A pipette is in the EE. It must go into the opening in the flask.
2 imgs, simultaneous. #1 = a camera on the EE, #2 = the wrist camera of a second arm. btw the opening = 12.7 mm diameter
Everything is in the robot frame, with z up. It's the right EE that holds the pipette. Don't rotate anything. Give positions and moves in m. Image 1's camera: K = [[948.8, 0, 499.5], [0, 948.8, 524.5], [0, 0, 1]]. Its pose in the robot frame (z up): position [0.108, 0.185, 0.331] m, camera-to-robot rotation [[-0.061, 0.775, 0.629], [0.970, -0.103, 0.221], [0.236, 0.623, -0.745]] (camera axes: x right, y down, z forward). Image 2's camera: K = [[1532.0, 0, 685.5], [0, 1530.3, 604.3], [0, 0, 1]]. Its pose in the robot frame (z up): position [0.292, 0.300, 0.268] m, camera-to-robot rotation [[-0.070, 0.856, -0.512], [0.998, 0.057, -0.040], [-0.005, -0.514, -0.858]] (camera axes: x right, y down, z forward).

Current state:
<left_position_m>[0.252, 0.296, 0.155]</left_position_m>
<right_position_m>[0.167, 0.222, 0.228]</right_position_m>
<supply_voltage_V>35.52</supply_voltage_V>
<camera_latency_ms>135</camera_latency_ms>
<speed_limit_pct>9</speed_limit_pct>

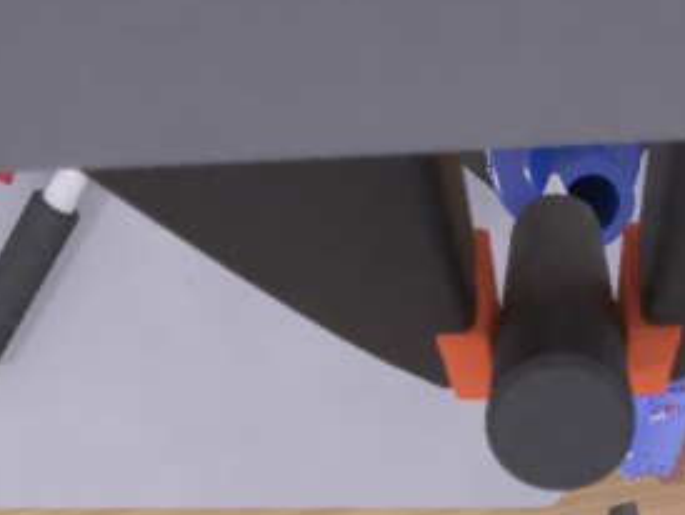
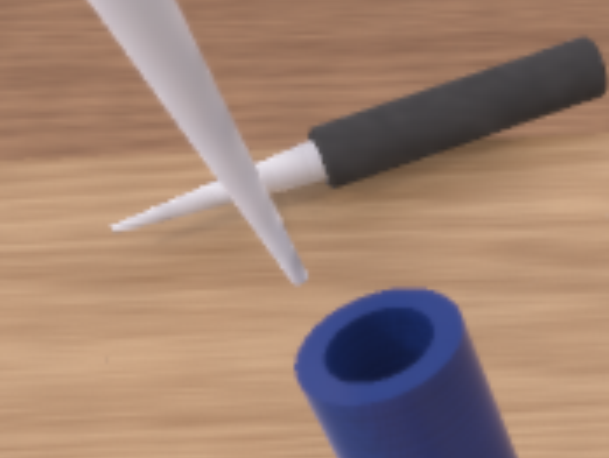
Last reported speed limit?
9%
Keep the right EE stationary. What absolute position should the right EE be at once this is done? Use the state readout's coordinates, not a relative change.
[0.167, 0.222, 0.228]
